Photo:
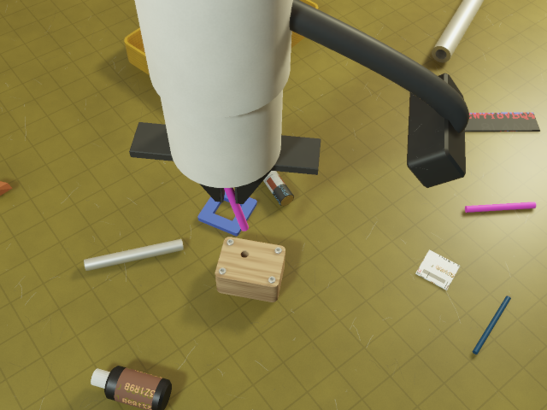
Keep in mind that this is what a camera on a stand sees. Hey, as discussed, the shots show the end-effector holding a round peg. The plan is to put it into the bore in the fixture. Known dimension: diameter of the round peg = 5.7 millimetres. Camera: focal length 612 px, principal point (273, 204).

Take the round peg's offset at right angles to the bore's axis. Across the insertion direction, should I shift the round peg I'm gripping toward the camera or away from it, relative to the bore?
I should shift it away from the camera.

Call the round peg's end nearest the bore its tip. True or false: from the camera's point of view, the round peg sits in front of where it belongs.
True

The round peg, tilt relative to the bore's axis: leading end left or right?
right

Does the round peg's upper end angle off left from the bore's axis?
yes
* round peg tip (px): (244, 227)
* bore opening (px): (244, 254)
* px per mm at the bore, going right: 1.3
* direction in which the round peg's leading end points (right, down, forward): [0.18, 0.57, 0.80]
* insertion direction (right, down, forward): [-0.02, 0.58, 0.81]
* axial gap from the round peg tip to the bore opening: 0.0433 m
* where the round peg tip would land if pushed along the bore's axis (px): (245, 258)
